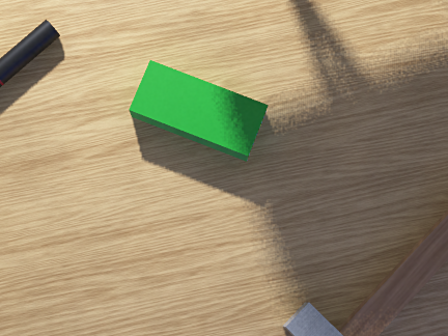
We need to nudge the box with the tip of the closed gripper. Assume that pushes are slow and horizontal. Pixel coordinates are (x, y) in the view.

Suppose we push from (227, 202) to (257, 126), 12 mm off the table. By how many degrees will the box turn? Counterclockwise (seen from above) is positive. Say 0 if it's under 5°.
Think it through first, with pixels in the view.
In the view, it goes mostly up.
The center of mass is at (198, 111).
The push's line passes right of the center of mass.
Pushing up, right of the center of mass, turns it counterclockwise.
Answer: 32
